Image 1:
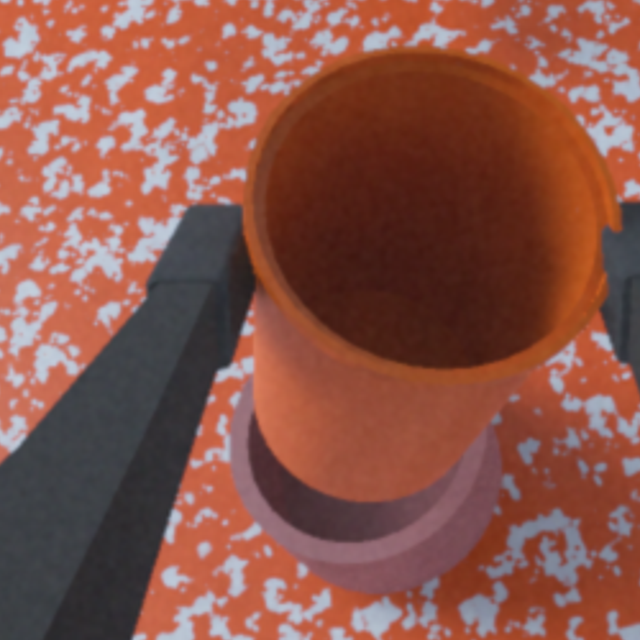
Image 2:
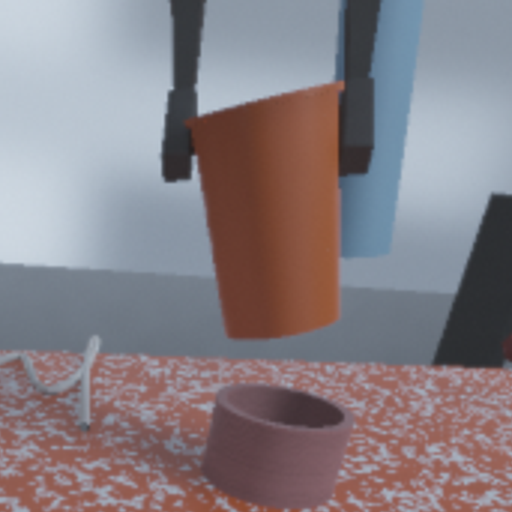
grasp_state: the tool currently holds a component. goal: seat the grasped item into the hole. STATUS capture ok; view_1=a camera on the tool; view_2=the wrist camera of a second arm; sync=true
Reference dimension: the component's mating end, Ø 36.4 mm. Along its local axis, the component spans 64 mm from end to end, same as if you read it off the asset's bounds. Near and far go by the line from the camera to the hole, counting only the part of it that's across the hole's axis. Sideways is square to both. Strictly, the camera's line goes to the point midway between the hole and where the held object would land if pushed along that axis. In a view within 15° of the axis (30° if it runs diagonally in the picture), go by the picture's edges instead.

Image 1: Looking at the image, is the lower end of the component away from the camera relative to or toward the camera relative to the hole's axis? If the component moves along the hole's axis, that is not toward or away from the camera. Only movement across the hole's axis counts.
toward
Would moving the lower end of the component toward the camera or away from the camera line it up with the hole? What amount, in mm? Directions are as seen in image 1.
away, 5.2 mm
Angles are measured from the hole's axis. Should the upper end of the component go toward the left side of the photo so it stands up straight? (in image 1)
Yes
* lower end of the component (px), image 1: [368, 390]
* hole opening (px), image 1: [356, 431]
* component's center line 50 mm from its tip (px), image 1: [418, 254]
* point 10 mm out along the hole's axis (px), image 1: [345, 413]
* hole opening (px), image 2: [284, 405]
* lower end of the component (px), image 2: [281, 324]
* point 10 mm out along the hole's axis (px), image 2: [291, 377]
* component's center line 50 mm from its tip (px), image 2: [266, 154]
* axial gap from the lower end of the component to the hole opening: 25.9 mm
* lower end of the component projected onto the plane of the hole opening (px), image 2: [263, 400]
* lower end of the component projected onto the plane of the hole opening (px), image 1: [396, 438]
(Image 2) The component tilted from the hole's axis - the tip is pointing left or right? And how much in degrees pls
right, 18°
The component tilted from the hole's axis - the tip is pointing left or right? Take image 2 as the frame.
right
